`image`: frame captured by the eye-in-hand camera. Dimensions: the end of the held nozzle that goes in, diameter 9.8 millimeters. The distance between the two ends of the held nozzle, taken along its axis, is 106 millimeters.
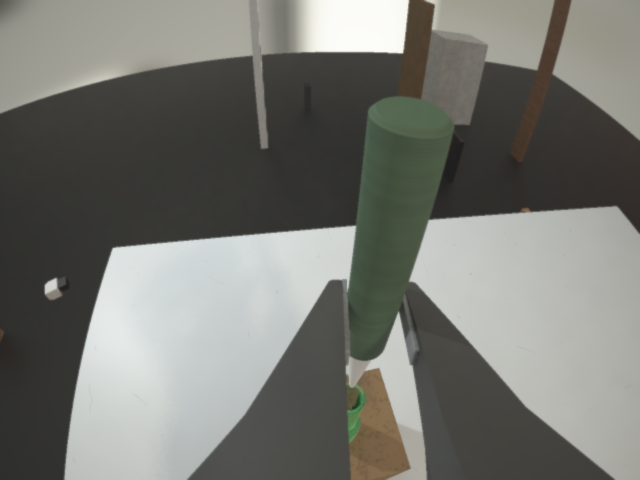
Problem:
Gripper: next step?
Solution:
It's lined up and straight, so push it straight in.

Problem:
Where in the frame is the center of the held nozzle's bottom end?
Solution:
(351, 385)

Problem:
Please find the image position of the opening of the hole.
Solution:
(348, 397)

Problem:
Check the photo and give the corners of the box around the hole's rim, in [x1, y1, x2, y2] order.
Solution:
[334, 385, 362, 410]

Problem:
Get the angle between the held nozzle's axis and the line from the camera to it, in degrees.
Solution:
21 degrees

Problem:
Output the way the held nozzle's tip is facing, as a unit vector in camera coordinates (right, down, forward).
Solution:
[-0.01, 0.69, 0.72]

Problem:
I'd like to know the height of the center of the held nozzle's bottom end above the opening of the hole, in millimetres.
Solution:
16.3 mm

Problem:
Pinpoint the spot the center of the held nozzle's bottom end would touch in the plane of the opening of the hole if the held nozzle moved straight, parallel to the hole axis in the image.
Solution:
(348, 398)

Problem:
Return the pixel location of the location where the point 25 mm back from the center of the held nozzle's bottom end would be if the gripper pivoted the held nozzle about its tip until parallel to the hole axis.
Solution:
(358, 359)
